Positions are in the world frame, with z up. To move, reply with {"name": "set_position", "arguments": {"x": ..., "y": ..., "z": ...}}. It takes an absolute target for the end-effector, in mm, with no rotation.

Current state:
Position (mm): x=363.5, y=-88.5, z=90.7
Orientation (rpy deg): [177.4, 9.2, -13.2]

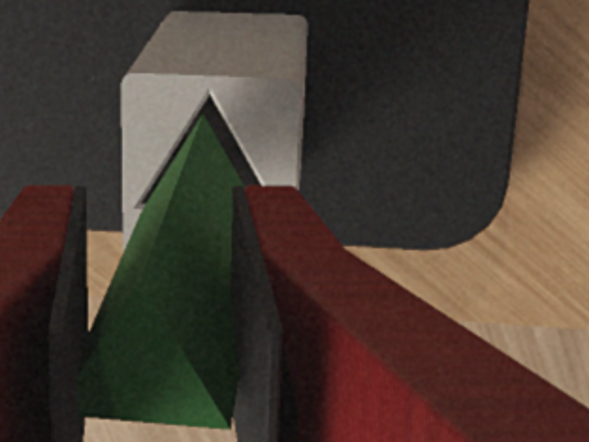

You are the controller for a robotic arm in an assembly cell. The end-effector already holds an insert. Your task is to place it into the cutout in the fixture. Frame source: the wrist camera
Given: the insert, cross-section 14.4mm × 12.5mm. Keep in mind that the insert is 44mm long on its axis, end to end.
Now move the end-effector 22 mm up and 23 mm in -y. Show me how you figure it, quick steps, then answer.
Now at x=363.5, y=-88.5, z=90.7
Move by x=0.0, y=-23.0, z=22.0
x: 363.5 + 0.0 = 363.5
y: -88.5 - 23.0 = -111.5
z: 90.7 + 22.0 = 112.7
Final answer: {"name": "set_position", "arguments": {"x": 363.5, "y": -111.5, "z": 112.7}}
